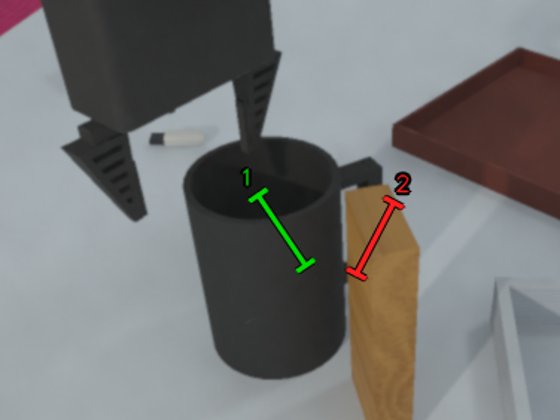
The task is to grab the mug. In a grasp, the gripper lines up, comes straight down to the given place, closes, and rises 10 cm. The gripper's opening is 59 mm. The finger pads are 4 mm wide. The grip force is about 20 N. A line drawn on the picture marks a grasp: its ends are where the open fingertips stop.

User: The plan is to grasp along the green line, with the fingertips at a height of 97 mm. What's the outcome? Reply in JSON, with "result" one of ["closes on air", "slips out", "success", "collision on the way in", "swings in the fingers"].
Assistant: {"result": "success"}
